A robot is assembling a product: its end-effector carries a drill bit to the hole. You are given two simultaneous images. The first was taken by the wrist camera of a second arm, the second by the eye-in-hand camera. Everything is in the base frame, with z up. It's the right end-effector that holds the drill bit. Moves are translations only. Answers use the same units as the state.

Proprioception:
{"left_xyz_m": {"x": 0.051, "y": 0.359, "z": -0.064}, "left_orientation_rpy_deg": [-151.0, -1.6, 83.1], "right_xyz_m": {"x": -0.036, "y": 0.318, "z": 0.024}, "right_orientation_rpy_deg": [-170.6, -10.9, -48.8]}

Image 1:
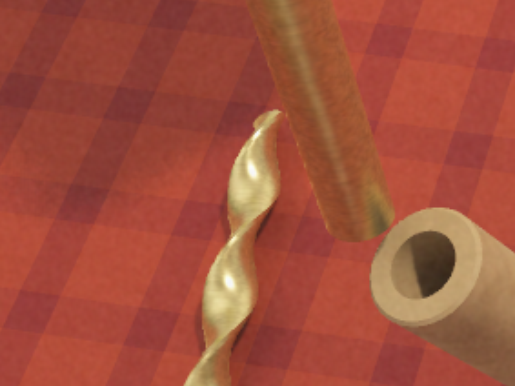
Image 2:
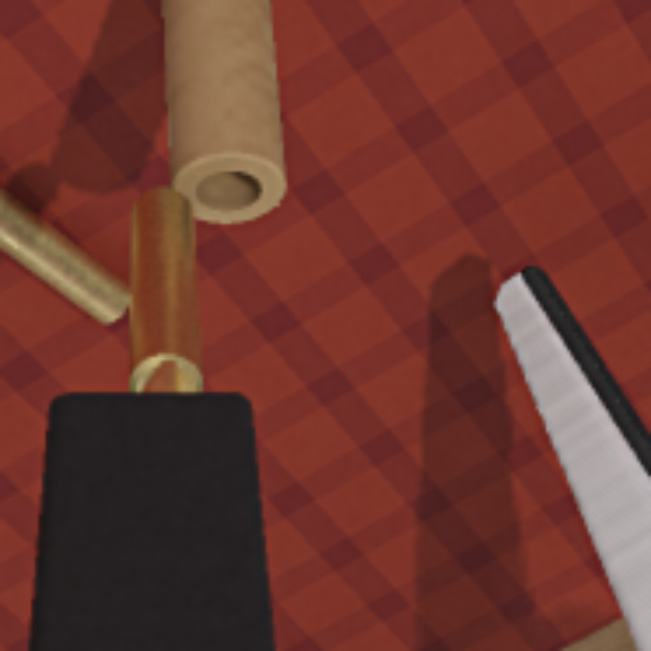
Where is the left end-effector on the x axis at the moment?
0.051

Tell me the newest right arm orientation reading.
[-170.6, -10.9, -48.8]

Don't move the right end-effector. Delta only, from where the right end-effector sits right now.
{"x": 0.000, "y": 0.000, "z": 0.000}
